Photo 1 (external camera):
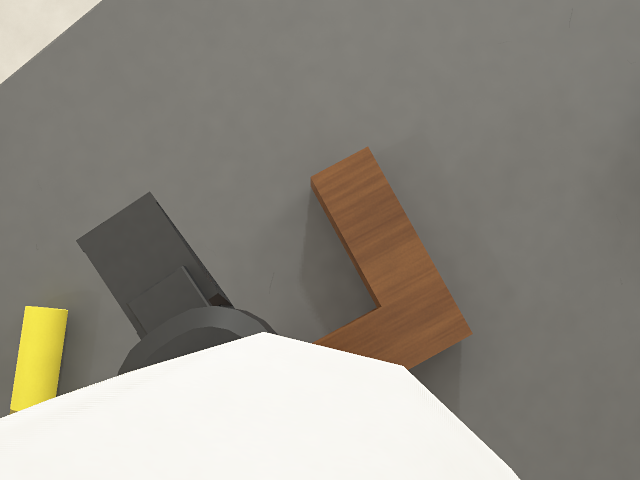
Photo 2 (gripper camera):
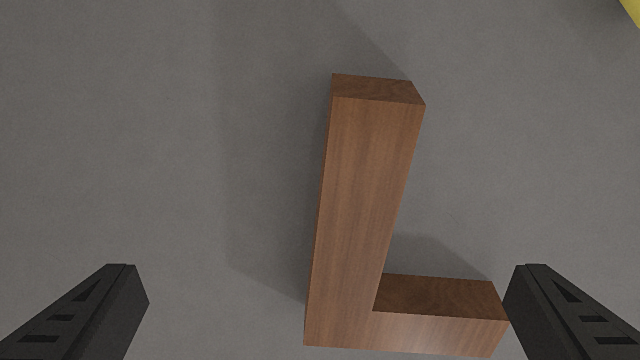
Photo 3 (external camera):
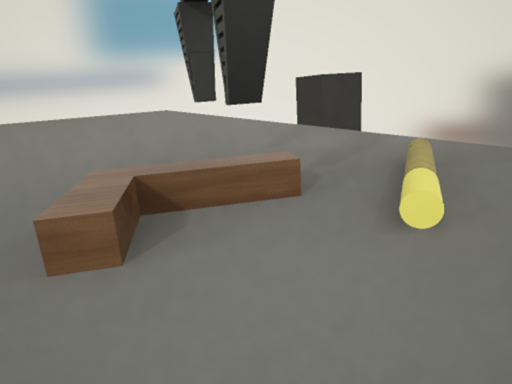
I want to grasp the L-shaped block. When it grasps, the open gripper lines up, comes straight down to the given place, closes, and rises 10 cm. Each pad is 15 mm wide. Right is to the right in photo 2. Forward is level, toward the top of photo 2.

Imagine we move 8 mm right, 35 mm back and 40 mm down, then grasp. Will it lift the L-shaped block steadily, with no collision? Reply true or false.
true

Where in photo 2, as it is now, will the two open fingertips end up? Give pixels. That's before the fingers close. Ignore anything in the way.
[226, 267] and [462, 267]
